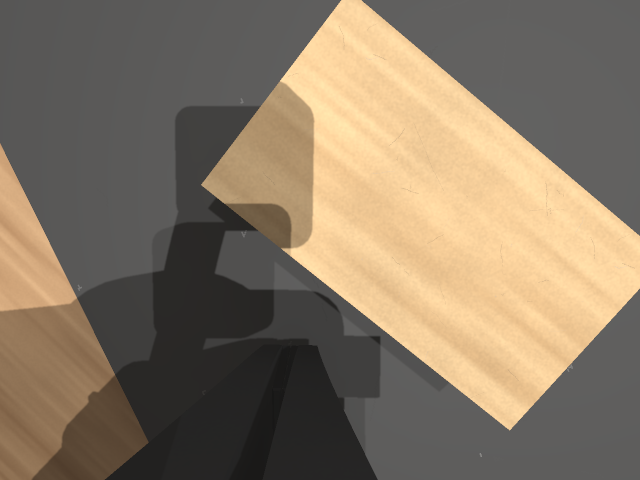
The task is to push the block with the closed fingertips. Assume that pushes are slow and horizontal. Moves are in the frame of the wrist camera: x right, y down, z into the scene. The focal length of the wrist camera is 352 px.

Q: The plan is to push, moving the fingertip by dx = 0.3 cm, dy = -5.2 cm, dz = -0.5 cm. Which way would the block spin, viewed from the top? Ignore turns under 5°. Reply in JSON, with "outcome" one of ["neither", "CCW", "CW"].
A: {"outcome": "CW"}
